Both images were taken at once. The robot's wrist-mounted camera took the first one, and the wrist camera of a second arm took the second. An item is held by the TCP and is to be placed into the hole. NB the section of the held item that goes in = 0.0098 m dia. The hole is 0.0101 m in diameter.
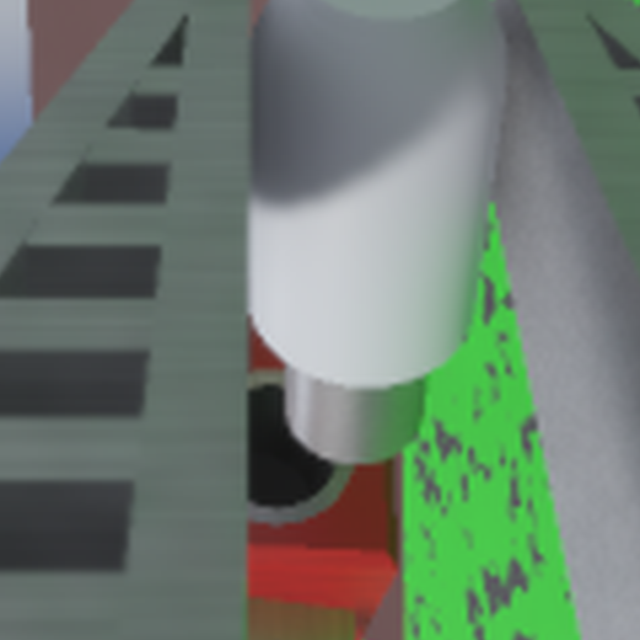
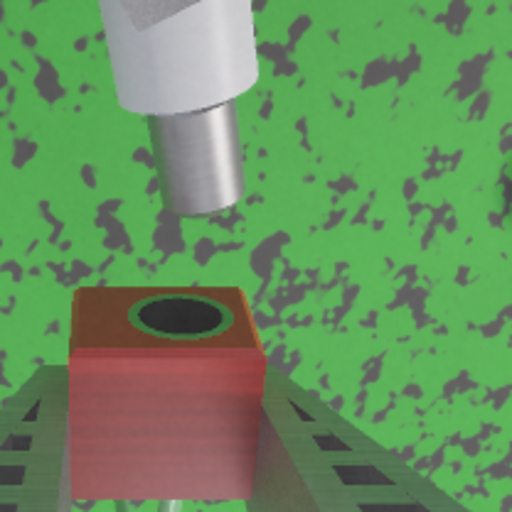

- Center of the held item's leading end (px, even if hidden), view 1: (353, 417)
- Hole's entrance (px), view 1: (273, 445)
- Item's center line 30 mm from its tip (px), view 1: (374, 128)
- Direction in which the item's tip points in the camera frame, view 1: [-0.01, 0.71, 0.70]
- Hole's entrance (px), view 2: (180, 316)
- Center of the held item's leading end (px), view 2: (205, 205)
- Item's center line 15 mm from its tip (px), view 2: (185, 76)
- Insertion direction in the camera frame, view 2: [0.00, 0.85, 0.53]
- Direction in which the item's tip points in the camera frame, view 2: [0.21, 0.77, 0.60]
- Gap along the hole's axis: 12 mm
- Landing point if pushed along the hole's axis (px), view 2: (199, 300)
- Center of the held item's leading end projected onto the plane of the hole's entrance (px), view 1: (329, 480)

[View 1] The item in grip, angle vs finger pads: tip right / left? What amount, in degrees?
0°

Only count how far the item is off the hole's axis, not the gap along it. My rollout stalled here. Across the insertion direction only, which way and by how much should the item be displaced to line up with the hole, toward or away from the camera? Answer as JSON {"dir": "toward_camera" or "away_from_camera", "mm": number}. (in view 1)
{"dir": "away_from_camera", "mm": 1}

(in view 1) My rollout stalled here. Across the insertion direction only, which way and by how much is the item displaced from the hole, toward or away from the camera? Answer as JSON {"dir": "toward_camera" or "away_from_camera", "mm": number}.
{"dir": "toward_camera", "mm": 1}

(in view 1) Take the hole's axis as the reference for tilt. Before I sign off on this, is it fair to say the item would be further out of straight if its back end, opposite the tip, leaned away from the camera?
Yes

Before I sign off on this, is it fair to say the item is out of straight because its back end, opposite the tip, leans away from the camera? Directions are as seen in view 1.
Yes

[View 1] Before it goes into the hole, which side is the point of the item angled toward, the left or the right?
It's angled toward the right.

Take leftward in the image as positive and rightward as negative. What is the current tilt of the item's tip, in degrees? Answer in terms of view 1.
-9°

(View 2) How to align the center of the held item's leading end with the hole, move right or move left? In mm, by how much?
Left, 2 mm

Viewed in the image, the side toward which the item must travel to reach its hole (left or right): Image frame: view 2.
Left

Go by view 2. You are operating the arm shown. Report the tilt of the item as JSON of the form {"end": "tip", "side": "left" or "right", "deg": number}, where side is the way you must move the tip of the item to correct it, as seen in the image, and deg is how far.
{"end": "tip", "side": "left", "deg": 11}

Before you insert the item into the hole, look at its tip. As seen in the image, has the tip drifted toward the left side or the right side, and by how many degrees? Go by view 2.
The right side, 11 degrees
